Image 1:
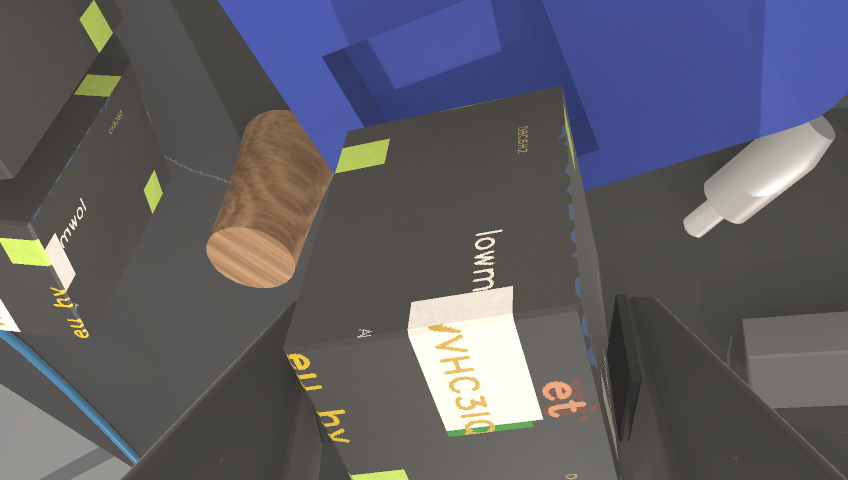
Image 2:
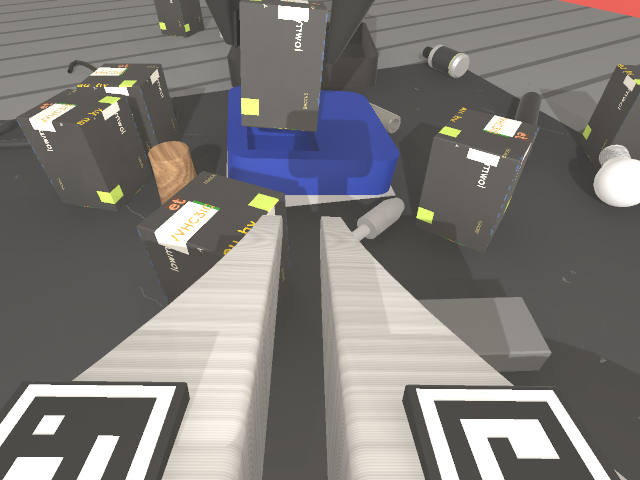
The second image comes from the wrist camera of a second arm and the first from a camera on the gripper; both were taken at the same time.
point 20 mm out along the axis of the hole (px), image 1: [467, 179]
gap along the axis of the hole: 13.3 mm
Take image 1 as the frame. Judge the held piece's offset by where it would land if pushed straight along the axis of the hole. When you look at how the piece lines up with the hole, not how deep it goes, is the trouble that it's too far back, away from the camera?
Yes
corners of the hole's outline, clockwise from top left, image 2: [246, 116], [309, 119], [319, 151], [247, 149]
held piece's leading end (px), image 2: [280, 117]
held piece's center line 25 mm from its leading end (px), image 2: [283, 64]
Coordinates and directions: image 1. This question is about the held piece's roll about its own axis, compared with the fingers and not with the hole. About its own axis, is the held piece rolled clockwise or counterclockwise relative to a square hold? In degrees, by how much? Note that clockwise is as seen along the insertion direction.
13.3 deg counterclockwise
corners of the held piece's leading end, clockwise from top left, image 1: [352, 131], [558, 88], [594, 255], [411, 285]
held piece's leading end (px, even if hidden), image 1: [478, 195]
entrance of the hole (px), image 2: [281, 133]
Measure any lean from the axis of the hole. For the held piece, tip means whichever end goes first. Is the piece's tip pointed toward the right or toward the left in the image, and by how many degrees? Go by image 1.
Toward the right, 2.9°
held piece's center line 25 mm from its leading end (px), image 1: [472, 293]
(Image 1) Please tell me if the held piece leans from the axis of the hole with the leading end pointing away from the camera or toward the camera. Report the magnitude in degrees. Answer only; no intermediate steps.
6.4 deg away
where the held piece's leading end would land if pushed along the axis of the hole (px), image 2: [279, 141]
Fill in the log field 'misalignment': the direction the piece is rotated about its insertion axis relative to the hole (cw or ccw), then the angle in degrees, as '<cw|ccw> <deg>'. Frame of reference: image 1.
cw 7.9
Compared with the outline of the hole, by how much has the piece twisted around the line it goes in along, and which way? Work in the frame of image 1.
Clockwise, 7.9°.
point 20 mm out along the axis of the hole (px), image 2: [283, 97]
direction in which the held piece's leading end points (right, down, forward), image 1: [0.08, -0.61, 0.79]
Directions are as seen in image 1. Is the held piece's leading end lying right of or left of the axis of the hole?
right
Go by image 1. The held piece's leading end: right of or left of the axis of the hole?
right
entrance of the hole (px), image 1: [466, 104]
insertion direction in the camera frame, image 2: [-0.11, 0.75, 0.65]
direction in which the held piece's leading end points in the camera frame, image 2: [-0.09, 0.83, 0.55]
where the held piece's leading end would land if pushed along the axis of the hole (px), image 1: [476, 147]
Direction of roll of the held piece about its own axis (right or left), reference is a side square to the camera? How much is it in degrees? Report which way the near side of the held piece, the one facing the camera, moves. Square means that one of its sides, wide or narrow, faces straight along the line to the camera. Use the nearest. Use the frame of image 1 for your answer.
16.6 deg left
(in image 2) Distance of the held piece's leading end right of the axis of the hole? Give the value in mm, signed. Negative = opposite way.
-0.7
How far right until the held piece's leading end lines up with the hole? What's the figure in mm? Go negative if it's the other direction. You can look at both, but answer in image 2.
0.7
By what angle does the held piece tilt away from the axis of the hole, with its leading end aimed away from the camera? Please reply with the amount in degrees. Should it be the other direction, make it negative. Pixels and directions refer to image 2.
-6.9
